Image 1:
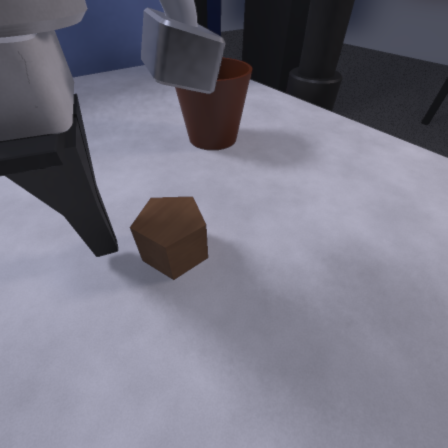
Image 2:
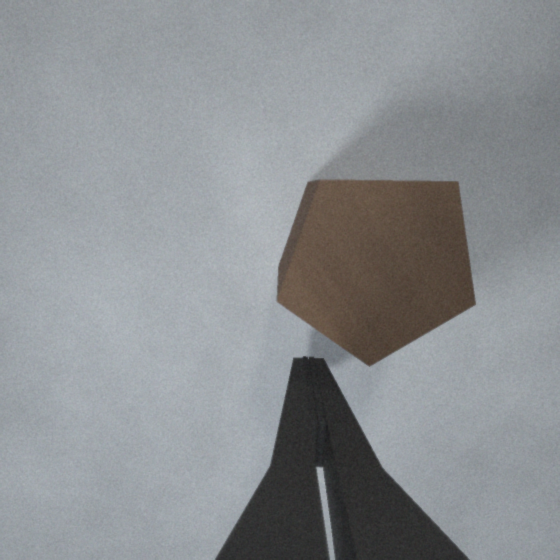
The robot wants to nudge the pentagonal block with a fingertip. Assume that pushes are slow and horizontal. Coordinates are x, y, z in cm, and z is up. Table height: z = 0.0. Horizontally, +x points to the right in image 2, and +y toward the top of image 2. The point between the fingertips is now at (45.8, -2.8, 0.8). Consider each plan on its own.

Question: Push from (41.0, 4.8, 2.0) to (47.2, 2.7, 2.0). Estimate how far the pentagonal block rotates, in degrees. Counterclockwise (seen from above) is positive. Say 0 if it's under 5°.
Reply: -16

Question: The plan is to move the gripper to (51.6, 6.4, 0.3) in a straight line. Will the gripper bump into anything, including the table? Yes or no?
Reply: Yes

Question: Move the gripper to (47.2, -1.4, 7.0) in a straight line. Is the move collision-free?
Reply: Yes

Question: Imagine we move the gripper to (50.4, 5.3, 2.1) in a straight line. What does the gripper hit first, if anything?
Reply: The pentagonal block

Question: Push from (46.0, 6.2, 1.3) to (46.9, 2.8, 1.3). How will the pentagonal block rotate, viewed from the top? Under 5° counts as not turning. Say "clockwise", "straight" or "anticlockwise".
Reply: straight

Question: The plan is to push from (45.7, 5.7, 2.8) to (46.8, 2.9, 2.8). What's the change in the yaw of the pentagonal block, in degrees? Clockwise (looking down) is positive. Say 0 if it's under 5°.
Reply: 0

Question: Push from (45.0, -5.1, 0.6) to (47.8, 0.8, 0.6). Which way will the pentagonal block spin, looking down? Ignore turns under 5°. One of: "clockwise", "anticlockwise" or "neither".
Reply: anticlockwise

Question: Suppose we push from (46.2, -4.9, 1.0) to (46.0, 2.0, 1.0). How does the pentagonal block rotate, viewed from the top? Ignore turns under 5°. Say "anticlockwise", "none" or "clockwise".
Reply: clockwise

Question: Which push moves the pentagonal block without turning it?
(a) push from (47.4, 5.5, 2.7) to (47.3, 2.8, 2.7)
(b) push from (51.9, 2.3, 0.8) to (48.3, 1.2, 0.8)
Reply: (a)

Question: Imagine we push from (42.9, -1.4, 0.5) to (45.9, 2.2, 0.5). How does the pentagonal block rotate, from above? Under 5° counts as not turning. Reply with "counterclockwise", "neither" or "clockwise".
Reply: clockwise

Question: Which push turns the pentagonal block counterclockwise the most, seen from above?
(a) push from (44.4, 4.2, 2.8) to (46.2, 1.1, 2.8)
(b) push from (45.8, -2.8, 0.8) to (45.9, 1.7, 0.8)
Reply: (a)

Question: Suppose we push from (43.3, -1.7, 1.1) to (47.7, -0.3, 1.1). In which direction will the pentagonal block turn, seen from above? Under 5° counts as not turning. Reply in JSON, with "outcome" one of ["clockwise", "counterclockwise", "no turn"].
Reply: {"outcome": "counterclockwise"}

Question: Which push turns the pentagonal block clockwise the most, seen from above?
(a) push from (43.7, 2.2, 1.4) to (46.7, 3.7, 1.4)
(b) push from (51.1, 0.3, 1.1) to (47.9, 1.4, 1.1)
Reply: (a)
